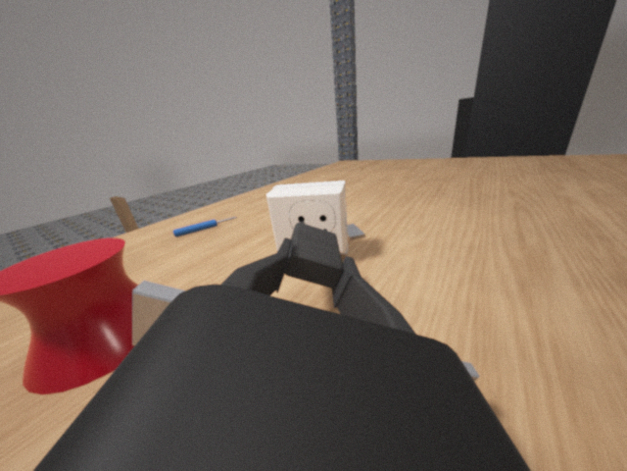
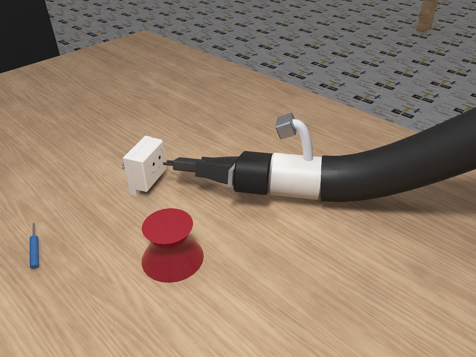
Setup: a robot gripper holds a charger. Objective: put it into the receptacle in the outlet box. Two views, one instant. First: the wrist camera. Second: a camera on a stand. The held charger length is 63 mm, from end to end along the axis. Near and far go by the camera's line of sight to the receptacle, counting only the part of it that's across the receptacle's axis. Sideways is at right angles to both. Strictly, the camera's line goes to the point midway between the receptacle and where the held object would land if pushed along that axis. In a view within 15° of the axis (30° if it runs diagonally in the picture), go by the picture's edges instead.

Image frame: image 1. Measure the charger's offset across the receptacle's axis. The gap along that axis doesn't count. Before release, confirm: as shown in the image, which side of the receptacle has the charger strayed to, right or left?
Right

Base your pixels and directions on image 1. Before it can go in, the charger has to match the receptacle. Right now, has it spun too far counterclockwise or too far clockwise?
clockwise

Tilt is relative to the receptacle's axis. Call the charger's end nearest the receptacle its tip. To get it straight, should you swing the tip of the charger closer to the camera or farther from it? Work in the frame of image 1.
closer

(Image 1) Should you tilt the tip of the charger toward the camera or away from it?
toward

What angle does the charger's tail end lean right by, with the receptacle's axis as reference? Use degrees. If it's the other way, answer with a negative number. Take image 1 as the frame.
9

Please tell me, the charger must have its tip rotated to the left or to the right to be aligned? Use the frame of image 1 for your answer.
To the right.
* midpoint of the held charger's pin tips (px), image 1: x=313, y=227
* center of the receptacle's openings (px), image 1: x=312, y=218
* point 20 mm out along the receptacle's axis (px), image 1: x=307, y=228
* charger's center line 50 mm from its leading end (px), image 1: x=313, y=259
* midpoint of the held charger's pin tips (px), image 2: x=165, y=162
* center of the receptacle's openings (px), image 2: x=156, y=160
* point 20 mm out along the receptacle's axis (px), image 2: x=168, y=163
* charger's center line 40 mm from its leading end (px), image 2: x=190, y=164
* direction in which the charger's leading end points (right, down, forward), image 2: [-0.99, -0.10, 0.13]
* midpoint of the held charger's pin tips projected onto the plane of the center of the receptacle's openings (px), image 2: x=158, y=160
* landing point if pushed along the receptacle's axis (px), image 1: x=316, y=221

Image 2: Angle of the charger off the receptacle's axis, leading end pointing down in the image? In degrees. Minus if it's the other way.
6

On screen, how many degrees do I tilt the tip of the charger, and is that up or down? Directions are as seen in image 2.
6°, up
